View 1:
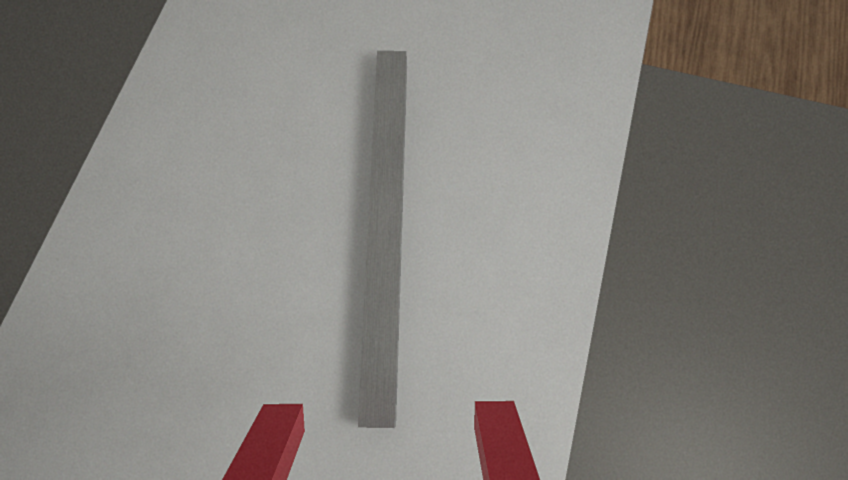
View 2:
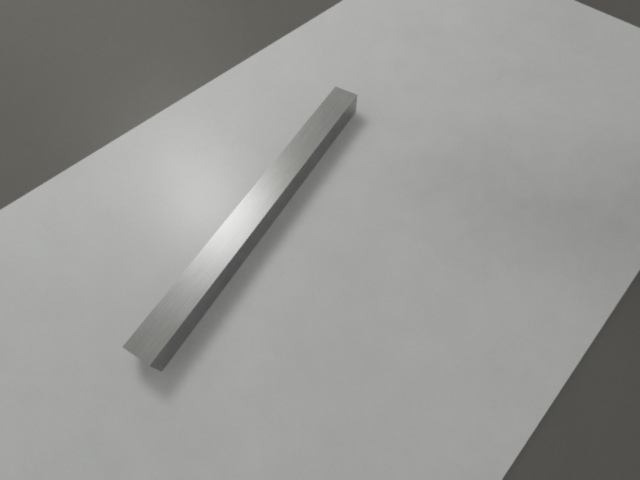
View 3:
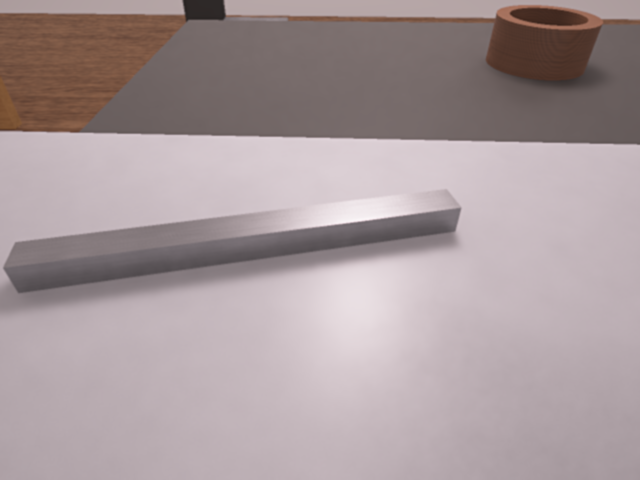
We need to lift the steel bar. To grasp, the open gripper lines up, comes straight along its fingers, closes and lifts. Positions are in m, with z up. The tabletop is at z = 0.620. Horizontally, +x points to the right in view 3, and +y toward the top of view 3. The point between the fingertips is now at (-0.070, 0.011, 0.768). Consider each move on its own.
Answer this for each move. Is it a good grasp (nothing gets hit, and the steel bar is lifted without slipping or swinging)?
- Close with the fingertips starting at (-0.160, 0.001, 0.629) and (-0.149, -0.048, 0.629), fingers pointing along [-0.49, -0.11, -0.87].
Yes
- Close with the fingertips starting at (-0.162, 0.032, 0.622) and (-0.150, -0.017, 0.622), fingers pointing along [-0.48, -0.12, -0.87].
No
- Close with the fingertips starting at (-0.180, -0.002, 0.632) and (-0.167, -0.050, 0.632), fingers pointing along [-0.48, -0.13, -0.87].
Yes
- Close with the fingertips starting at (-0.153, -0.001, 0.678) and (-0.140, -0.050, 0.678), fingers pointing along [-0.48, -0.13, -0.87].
No
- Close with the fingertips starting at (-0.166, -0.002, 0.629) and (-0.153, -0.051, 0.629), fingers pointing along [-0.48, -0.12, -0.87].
Yes
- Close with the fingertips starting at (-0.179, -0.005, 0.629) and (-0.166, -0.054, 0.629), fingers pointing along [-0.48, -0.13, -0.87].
Yes
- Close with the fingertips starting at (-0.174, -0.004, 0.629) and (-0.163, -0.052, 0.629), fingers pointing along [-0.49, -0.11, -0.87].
Yes
